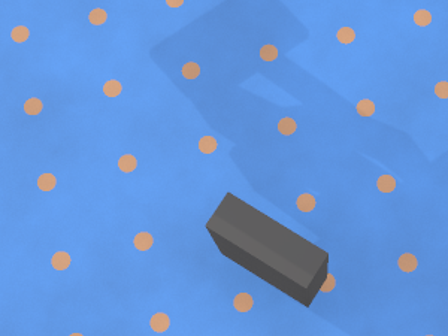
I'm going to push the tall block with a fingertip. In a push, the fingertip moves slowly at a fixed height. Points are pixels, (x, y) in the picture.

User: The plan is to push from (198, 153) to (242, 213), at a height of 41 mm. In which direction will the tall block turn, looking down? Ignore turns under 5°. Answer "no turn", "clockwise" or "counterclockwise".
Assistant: no turn
